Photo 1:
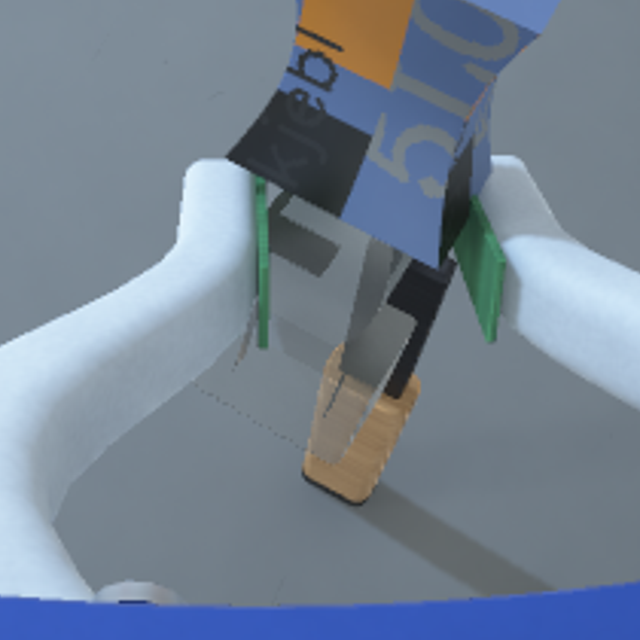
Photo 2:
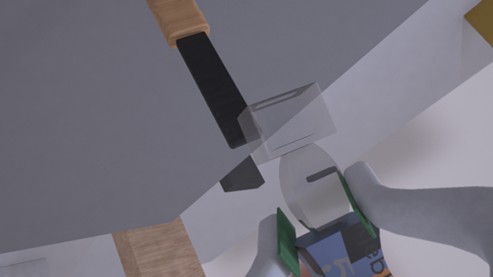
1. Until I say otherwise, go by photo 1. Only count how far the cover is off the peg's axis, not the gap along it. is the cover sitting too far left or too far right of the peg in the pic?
too far left
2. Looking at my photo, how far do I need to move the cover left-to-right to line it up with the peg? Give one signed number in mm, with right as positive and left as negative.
+13 mm
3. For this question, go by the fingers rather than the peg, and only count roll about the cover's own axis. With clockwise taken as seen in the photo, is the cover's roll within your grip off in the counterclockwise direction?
No
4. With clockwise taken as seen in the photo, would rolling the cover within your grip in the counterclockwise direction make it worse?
No
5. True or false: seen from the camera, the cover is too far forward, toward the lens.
True
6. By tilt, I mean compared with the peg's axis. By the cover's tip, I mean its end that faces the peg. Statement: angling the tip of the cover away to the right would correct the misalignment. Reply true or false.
true
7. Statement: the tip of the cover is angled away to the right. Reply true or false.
false
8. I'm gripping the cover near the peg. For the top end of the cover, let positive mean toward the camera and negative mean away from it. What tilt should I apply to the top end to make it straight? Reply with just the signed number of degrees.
17
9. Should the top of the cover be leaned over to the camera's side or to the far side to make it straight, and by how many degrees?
To the camera's side, 17 degrees.
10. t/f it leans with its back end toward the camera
false
